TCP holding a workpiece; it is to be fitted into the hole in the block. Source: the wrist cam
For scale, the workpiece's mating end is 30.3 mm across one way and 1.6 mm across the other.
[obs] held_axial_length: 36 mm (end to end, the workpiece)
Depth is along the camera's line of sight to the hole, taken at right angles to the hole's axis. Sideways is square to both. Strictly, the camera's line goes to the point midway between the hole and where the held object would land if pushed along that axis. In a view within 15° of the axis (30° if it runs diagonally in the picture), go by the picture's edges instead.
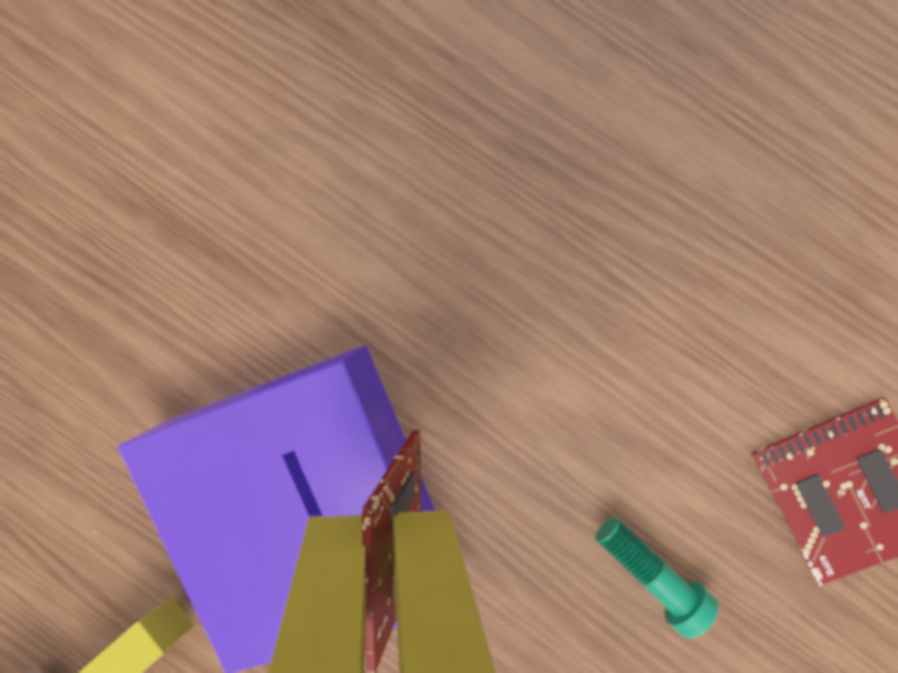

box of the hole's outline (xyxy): [281, 450, 348, 576]
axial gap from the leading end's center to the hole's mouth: 2.9 mm
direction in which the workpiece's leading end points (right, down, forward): [0.18, -0.21, 0.96]

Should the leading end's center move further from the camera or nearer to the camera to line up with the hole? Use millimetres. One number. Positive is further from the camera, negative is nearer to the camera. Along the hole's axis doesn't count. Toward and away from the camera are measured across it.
20.3
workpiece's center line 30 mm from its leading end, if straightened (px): [382, 567]
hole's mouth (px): [315, 514]

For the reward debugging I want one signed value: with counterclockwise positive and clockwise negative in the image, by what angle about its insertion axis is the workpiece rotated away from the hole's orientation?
-22°

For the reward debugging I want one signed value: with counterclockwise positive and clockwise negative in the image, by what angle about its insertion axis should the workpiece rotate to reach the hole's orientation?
22°

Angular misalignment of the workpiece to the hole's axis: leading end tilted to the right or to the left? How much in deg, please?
0 deg
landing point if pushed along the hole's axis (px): [420, 488]
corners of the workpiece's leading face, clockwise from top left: [413, 429], [420, 429], [422, 556], [415, 555]

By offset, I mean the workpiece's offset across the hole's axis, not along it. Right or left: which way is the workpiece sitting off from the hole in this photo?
right

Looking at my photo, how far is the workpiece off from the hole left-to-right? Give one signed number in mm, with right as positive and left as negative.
+17.1 mm

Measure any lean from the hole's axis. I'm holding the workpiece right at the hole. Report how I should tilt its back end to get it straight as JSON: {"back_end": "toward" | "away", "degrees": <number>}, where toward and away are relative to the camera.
{"back_end": "toward", "degrees": 2}

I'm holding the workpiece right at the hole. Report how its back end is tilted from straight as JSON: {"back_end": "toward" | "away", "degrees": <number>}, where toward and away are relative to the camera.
{"back_end": "away", "degrees": 2}
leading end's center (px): [417, 494]
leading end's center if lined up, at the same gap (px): [310, 520]
